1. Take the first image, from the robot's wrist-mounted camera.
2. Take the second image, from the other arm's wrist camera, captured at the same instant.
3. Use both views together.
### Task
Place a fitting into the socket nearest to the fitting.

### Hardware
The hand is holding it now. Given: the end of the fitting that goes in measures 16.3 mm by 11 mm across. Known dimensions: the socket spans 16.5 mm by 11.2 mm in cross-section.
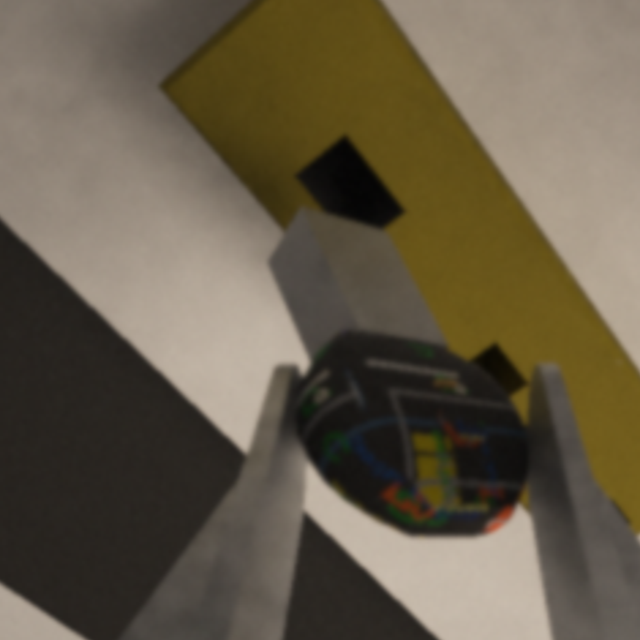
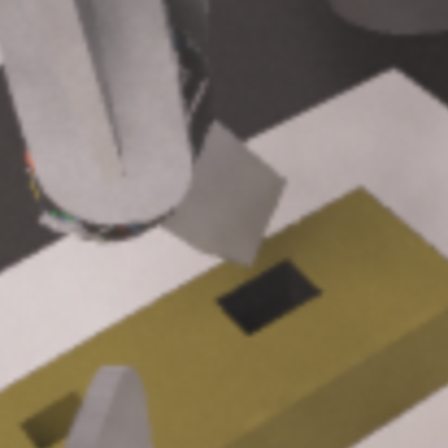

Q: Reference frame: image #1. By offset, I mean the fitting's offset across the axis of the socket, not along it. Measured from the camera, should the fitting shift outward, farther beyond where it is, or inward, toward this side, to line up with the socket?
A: Inward
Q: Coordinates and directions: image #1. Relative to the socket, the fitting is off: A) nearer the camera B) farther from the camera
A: B
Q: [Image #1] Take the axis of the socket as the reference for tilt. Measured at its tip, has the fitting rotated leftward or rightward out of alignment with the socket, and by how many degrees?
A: Leftward, 23°
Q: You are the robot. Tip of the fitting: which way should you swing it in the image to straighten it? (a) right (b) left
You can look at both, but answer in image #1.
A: a
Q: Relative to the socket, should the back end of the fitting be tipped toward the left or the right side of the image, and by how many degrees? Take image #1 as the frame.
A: Toward the left side, 23 degrees
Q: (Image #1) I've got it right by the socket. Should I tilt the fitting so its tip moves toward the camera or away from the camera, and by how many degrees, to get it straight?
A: Tip away from the camera, 23°
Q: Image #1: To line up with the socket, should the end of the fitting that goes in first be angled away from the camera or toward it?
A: away
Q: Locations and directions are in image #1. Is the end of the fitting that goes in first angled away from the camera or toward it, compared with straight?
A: toward
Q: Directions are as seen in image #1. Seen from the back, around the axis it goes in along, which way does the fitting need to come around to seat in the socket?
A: Clockwise
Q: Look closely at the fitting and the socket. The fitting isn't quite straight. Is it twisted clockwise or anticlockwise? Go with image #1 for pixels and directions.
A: anticlockwise
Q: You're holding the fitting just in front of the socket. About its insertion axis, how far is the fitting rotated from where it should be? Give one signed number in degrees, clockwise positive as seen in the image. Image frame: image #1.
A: -22°
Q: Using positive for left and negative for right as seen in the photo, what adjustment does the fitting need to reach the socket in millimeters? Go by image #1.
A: -3.2 mm
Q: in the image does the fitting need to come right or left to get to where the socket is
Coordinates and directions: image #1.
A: right
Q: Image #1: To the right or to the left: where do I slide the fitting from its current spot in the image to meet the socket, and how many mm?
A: To the right, 3.2 mm
